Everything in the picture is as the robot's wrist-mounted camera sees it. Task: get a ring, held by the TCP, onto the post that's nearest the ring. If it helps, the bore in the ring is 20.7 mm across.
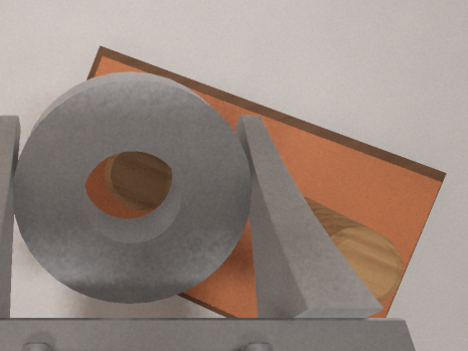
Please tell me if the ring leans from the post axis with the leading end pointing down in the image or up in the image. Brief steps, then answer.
Leading end at (127, 177)
10 mm back along its center line: (131, 194)
If it were straight, that would be at (122, 181)
The difference has a component of 12.7 px down in the image
At about 4.7 px/mm, that's 12.7 / 4.7 = 2.7 mm
Its back end leans asin(2.7 / 10) = 16° that way, so its leading end points up in the image
Answer: Up
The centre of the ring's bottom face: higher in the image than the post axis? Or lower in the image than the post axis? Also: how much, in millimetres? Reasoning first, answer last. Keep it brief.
Leading end at (127, 177), post at (139, 175)
Gap along the axis ≈ 9.2 mm
Pushed straight on, it lands at (131, 174)
Its miss has a component of 0.3 px up in the image
Scale that way ≈ 3.98 px/mm
Offset = 0.3 / 3.98 = 0.1 mm
Answer: 0.1 mm higher
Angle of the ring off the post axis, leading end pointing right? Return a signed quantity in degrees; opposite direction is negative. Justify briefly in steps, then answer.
Leading end at (127, 177)
10 mm back along its center line: (131, 194)
If it were straight, that would be at (122, 181)
The difference has a component of 8.2 px right
At about 4.66 px/mm, that's 8.2 / 4.66 = 1.8 mm
Its back end leans asin(1.8 / 10) = 10° that way, so its leading end points left
Answer: -10
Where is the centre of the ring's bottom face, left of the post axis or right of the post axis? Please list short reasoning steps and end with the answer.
Leading end at (127, 177), post at (139, 175)
Gap along the axis ≈ 9.2 mm
Pushed straight on, it lands at (131, 174)
Its miss has a component of 7.3 px left
Scale that way ≈ 3.96 px/mm
Offset = 7.3 / 3.96 = 1.8 mm
Answer: Left
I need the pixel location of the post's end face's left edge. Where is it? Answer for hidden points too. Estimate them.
(110, 174)
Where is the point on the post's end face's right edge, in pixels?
(168, 175)
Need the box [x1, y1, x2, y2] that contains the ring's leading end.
[21, 71, 235, 273]
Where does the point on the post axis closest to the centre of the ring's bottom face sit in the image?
(135, 178)
